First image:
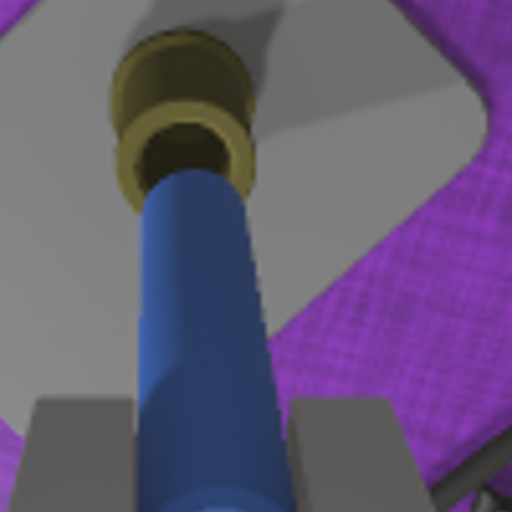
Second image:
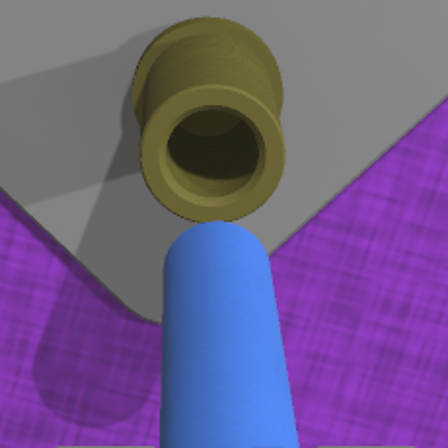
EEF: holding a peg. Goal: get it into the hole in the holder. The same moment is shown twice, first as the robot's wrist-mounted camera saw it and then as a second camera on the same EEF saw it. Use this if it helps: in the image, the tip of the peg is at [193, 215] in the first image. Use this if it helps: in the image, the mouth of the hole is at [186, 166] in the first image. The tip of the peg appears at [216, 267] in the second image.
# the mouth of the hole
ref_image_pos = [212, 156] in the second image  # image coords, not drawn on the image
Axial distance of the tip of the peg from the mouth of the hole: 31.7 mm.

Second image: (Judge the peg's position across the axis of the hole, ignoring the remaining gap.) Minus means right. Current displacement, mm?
1 mm
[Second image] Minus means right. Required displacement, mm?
-1 mm
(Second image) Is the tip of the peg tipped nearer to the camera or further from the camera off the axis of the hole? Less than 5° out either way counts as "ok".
ok
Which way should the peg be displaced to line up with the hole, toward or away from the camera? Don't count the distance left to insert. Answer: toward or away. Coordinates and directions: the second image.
toward
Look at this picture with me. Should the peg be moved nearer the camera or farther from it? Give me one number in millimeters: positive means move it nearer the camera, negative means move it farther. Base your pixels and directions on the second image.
+5 mm
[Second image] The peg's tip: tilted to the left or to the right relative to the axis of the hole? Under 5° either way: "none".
none
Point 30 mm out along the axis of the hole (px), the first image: [191, 242]
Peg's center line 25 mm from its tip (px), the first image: [199, 296]
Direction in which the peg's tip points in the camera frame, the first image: [0.00, -0.23, 0.97]
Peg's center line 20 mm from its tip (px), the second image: [221, 335]
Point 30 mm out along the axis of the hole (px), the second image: [218, 230]
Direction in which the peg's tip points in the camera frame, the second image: [0.00, -0.25, 0.97]
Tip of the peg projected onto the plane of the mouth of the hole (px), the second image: [210, 184]
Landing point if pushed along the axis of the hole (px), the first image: [188, 139]
